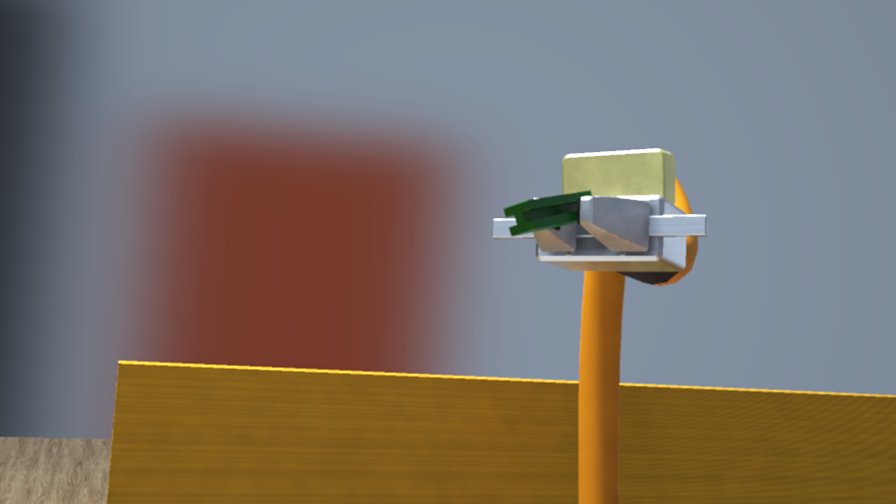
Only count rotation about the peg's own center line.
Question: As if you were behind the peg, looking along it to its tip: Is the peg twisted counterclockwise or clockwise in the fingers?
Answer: Clockwise
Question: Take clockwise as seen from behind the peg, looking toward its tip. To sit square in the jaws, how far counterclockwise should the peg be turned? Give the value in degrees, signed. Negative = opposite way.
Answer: 15
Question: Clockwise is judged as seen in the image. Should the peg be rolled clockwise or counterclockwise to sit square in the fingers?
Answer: Clockwise
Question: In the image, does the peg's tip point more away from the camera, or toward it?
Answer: Toward
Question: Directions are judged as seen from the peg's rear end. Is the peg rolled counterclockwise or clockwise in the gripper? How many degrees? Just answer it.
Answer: 15 deg clockwise
